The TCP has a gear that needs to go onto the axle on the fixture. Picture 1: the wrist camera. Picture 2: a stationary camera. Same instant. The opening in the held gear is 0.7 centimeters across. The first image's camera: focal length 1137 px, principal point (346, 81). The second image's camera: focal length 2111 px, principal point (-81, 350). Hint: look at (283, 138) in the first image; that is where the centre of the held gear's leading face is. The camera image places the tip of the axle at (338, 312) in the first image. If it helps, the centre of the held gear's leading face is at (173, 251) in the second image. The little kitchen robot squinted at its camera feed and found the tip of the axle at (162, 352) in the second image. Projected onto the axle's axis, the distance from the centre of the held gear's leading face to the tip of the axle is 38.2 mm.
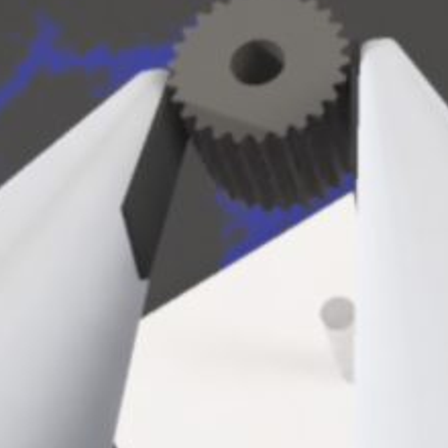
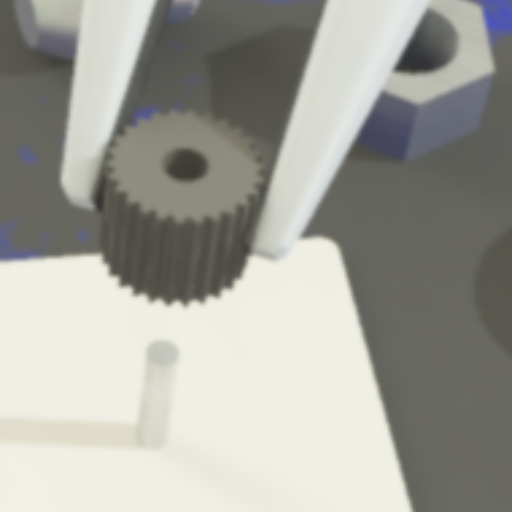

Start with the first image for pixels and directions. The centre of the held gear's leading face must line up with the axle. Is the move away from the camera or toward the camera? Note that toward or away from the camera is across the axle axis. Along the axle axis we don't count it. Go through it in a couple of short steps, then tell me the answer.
The first image: lower end at (283, 138), axle at (338, 312)
The second image: lower end at (173, 251), axle at (162, 352)
Let g be the gap along the axis, d the offset away from the first image's camera, and s the offset to the right in the first image
s ≈ 0.4 mm
In the first image it looks 24.9 mm out along the axis: 0.41 g + 0.91 d = 24.9
In the second image it looks 15.7 mm out along the axis: 0.62 g - 0.79 d - 0.01 s = 15.7
Solving: g = 38.2 mm, d = 10.1 mm
Answer: Toward
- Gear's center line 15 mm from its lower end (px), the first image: (263, 79)
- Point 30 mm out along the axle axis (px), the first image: (309, 226)
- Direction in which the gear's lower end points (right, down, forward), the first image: [0.12, 0.54, 0.83]
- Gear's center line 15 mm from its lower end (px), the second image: (182, 183)
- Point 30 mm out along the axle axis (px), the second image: (177, 238)
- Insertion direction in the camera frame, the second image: [0.01, 0.61, 0.79]
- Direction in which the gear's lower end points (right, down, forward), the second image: [0.00, 0.63, 0.77]
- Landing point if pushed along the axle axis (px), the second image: (154, 398)
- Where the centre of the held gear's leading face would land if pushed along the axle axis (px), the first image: (323, 259)
